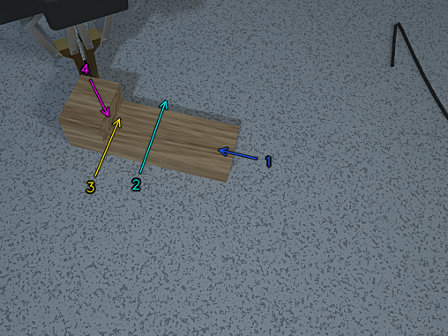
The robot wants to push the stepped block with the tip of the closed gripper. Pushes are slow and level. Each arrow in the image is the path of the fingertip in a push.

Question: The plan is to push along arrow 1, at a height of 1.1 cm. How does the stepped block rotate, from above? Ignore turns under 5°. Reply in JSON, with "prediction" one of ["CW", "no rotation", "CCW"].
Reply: {"prediction": "no rotation"}
